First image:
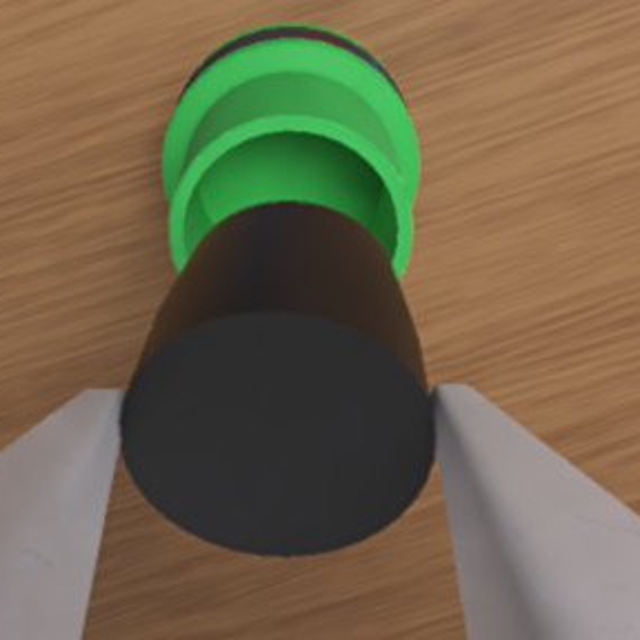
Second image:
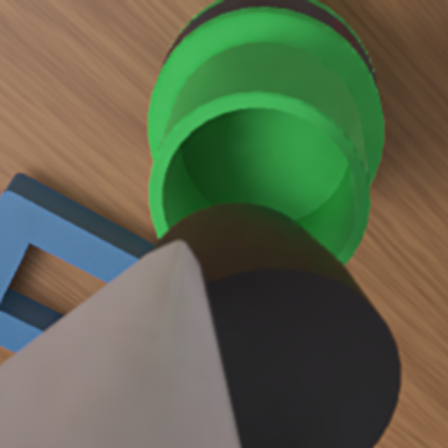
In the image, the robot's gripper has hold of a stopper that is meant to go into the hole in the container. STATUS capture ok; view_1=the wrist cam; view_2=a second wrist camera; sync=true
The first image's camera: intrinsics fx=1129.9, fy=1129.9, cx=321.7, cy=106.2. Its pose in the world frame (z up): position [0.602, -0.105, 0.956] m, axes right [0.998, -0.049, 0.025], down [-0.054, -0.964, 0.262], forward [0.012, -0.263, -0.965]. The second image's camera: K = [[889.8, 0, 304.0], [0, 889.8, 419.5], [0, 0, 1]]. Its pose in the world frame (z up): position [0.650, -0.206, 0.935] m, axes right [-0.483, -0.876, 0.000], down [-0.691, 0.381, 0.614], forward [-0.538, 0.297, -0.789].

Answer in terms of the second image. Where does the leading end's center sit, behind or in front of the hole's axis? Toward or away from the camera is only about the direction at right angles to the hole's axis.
behind

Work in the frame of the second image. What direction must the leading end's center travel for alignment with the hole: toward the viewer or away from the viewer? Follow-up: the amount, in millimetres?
1.5 mm toward

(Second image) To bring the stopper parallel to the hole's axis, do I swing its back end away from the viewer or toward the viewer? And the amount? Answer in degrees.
4° away

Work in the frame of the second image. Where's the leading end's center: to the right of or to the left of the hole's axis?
left

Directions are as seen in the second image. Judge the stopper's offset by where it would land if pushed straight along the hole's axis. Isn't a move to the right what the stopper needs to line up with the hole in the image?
Yes
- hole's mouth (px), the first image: (291, 233)
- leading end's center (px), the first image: (290, 292)
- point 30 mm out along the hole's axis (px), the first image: (290, 321)
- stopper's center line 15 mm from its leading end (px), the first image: (283, 367)
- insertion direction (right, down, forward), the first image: [-0.03, -0.26, 0.96]
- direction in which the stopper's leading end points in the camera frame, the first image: [0.03, -0.44, 0.90]
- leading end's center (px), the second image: (235, 293)
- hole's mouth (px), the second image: (259, 205)
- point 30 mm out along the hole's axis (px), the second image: (251, 295)
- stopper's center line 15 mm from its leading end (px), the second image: (250, 345)
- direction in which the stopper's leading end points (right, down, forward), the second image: [-0.20, -0.57, 0.79]
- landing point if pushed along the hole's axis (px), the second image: (245, 212)
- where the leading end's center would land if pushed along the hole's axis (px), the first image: (291, 216)

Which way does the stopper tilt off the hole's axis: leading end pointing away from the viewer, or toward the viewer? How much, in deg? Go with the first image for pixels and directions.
11° toward

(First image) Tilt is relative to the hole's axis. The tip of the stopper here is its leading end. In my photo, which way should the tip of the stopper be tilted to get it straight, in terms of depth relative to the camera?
Away from the camera
